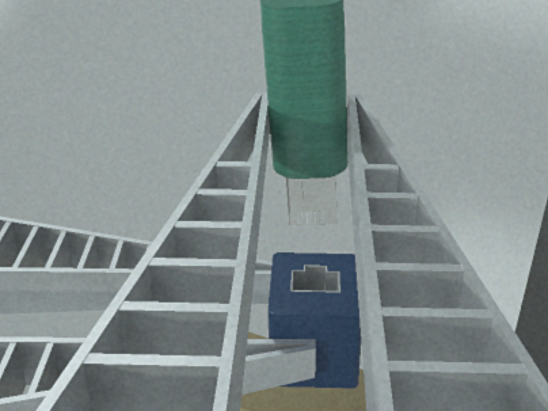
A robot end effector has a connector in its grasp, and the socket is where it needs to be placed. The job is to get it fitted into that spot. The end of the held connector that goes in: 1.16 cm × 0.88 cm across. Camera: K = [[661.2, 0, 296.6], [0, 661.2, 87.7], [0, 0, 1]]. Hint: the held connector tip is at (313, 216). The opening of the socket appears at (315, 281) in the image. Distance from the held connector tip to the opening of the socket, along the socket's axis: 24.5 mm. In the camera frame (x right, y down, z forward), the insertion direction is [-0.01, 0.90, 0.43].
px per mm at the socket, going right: 3.7
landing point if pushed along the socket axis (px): (311, 293)
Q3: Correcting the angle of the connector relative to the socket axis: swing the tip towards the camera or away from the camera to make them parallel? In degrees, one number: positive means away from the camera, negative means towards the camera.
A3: 0.6
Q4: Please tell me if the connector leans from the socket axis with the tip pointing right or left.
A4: right
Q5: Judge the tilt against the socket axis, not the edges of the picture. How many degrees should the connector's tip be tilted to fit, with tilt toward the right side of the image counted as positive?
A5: -3.6°
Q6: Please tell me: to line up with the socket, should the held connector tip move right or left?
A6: right
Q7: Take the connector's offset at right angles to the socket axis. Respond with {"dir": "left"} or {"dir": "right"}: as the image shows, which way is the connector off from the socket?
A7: {"dir": "left"}
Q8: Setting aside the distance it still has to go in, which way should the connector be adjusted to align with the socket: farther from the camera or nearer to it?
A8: Farther
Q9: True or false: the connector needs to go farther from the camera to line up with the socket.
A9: True
